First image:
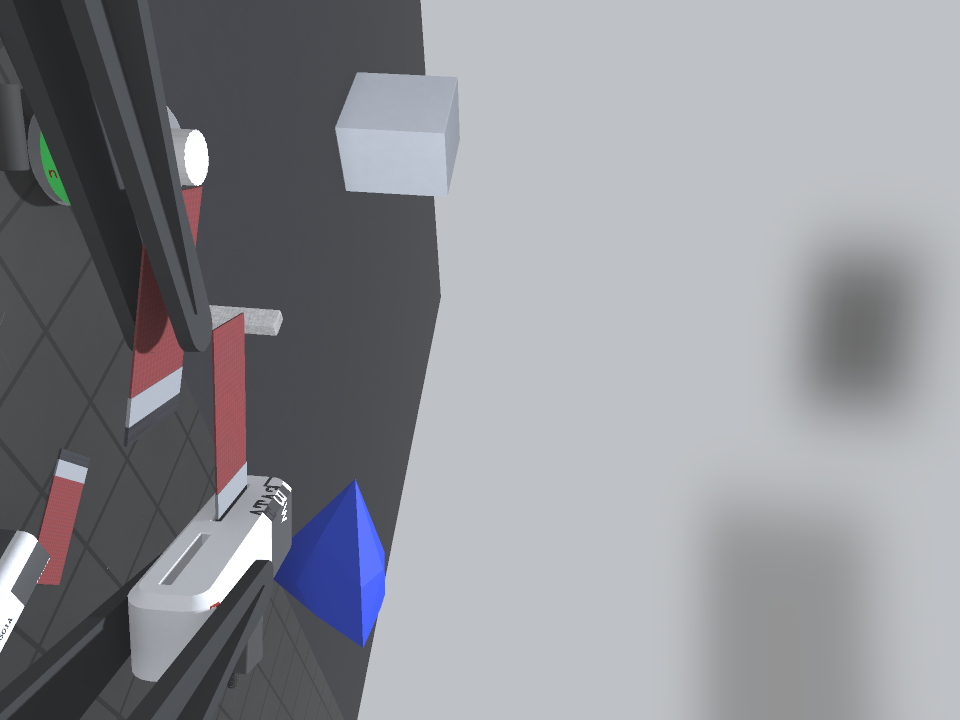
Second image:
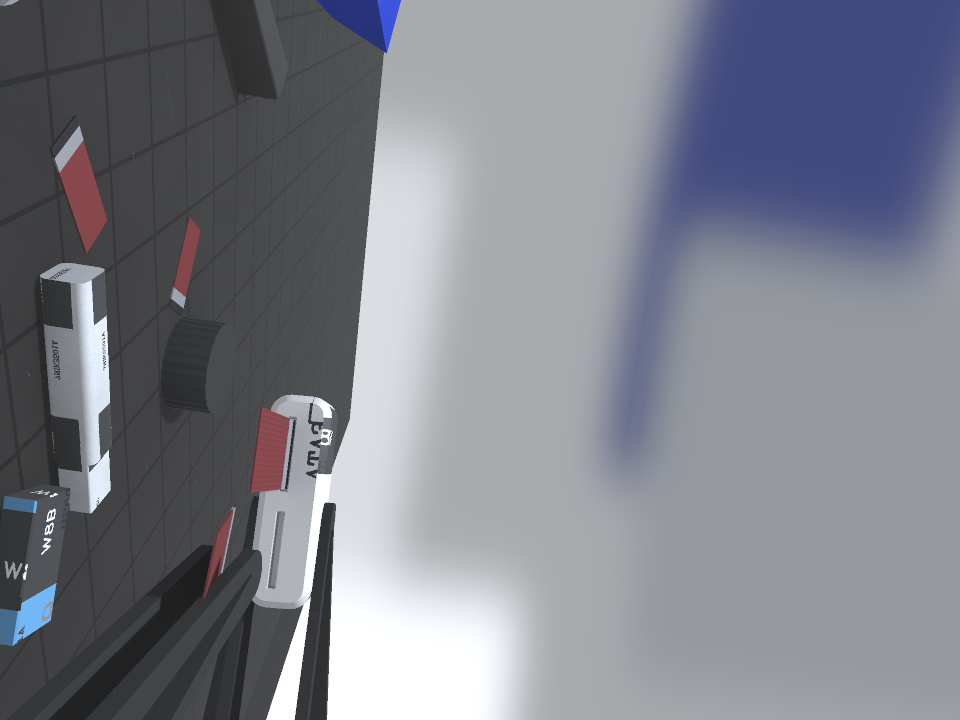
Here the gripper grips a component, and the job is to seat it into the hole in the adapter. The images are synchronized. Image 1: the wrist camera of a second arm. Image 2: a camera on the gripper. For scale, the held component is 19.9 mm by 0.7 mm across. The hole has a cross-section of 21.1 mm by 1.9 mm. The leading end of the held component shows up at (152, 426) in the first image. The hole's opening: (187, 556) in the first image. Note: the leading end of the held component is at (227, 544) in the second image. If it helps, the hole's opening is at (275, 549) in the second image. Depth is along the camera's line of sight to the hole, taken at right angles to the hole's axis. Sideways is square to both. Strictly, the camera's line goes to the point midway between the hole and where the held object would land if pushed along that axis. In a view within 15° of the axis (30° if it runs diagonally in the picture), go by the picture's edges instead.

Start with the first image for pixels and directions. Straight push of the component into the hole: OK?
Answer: Not yet. Swing the component's tail end 7 deg left and 7 deg farther from the camera, pivoting on its tip. Roll it 4 deg counterclockwise, as seen from its tail end. Shift the component 5.6 mm right and 5.9 mm closer to the camera. Then push it straight in.
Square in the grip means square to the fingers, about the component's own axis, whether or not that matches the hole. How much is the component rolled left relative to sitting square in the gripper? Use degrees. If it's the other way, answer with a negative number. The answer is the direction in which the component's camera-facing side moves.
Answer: +4
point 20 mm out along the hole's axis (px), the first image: (183, 466)
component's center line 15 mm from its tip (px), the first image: (159, 357)
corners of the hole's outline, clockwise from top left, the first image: (201, 532), (210, 533), (170, 584), (160, 583)
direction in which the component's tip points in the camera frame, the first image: [-0.22, 0.92, 0.32]
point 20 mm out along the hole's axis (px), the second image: (261, 557)
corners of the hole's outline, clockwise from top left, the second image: (277, 511), (284, 512), (274, 588), (267, 588)
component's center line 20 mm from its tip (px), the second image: (219, 559)
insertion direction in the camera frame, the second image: [-0.07, 0.14, 0.99]
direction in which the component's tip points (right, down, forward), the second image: [-0.22, 0.06, 0.97]
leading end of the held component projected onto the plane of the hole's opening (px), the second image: (250, 536)
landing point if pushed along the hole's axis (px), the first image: (157, 546)
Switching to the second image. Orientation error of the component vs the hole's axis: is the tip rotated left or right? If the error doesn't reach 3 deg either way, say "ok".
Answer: left
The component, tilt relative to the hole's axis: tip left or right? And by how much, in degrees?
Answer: 9 deg left
